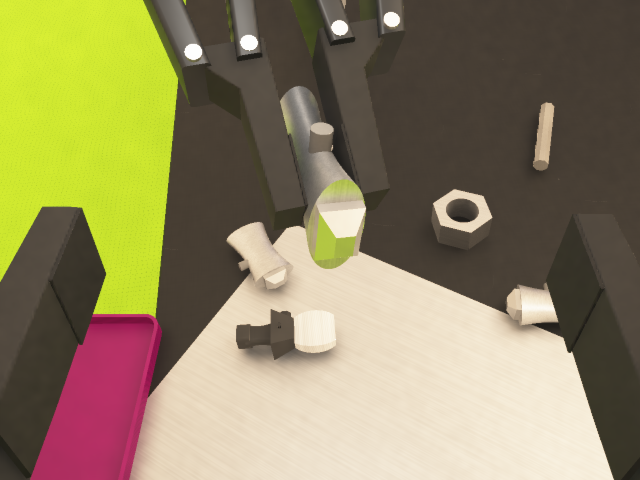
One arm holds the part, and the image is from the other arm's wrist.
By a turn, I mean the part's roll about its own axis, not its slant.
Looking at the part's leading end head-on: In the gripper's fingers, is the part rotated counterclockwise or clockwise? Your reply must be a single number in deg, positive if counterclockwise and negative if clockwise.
-8
